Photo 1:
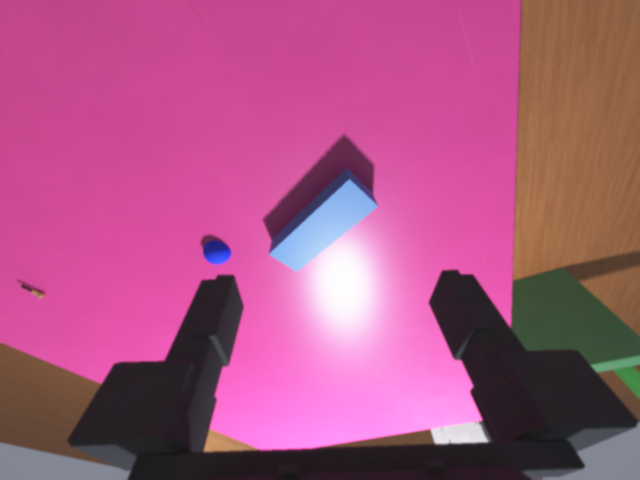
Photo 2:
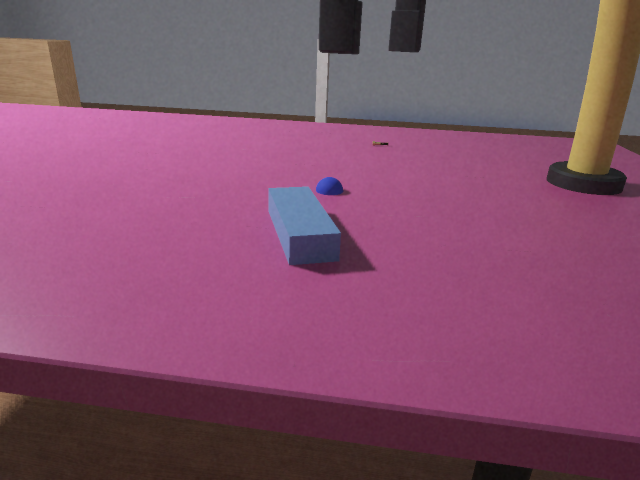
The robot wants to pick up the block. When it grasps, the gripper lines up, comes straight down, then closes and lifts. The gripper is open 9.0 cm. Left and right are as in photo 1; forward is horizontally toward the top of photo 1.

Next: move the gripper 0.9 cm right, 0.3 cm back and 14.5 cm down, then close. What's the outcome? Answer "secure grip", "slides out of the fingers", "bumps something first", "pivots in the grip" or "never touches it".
slides out of the fingers

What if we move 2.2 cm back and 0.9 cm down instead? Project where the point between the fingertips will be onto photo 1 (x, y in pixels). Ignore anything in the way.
(334, 303)

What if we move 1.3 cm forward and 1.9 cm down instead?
(335, 241)

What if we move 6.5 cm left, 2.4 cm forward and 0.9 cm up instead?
(166, 269)

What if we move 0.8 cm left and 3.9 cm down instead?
(318, 237)
